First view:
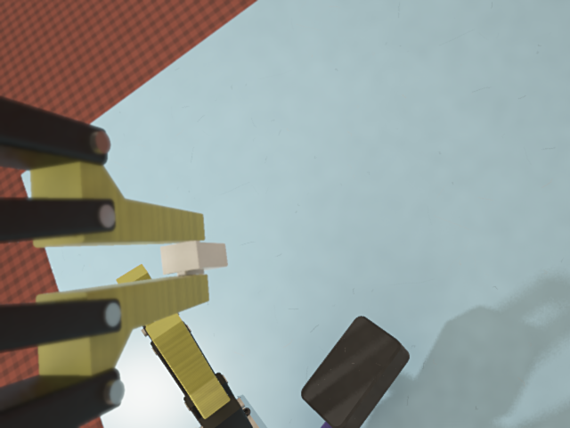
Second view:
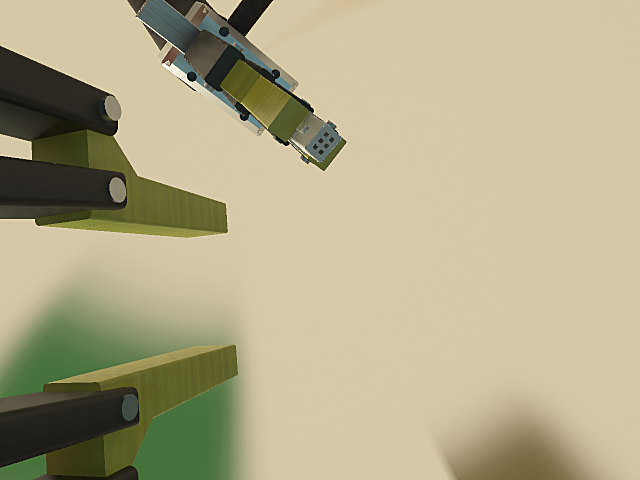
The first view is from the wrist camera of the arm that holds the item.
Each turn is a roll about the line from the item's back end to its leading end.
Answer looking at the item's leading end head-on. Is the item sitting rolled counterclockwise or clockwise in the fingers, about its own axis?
Clockwise
